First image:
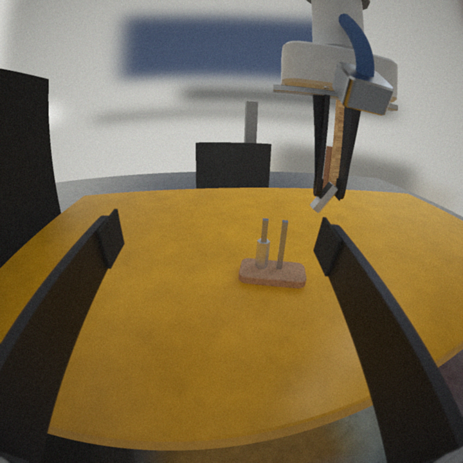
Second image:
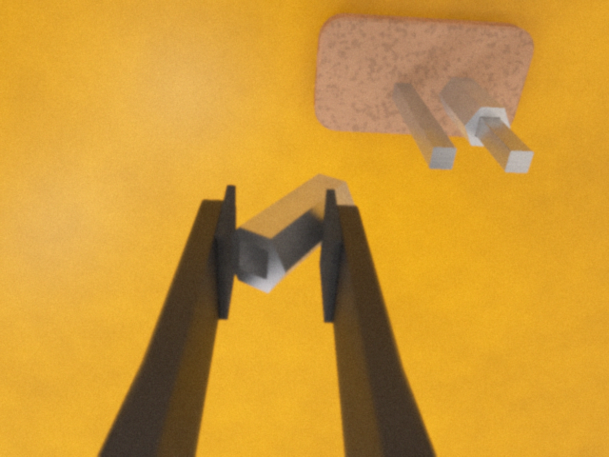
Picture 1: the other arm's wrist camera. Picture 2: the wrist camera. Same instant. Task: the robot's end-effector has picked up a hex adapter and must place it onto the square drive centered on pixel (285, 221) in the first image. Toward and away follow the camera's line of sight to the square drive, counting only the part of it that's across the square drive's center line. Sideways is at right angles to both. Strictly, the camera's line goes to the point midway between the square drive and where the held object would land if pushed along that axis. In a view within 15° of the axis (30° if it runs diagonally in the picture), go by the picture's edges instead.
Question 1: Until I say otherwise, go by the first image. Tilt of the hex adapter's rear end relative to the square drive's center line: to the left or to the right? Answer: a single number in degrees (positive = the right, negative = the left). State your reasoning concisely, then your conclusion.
Leading end at [314, 209]
30 mm back along its center line: [332, 187]
If it were straight, that would be at [318, 181]
The difference has a component of 14.6 px to the right
At about 0.94 px/mm, that's 14.6 / 0.94 = 15.5 mm
Its rear end leans asin(15.5 / 30) = 31° that way, so its leading end points to the left
=> 31
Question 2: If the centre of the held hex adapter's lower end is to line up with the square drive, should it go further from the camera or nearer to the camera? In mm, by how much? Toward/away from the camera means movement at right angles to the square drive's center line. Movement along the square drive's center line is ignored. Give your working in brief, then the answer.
The first image: leading end at [314, 209], square drive at [285, 221]
The second image: leading end at [330, 200], square drive at [442, 158]
Let g be the gap along the axis, d the offset away from the first image's camera, and s the offset to the right in the first image
s ≈ 29.6 mm
In the first image it looks 16.9 mm out along the axis: 0.93 g + 0.36 d - 0.02 s = 16.9
In the second image it looks -27.9 mm across the axis (right is positive): -0.74 d - 0.68 s = -27.9
Solving: g = 14.7 mm, d = 10.5 mm
=> 10.5 mm nearer
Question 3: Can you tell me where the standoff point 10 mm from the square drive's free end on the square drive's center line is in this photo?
[286, 212]
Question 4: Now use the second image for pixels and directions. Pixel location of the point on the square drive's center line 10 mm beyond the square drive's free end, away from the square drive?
[452, 175]
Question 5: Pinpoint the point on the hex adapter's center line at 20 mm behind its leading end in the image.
[288, 233]
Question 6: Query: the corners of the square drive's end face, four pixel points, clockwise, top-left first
[433, 146], [457, 148], [451, 169], [428, 168]
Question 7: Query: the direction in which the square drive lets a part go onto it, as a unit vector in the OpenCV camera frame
[-0.02, -0.54, 0.84]
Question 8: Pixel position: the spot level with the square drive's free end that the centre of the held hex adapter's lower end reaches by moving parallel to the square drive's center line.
[326, 174]
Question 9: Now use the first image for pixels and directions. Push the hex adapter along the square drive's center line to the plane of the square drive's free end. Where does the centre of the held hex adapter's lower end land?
[312, 221]
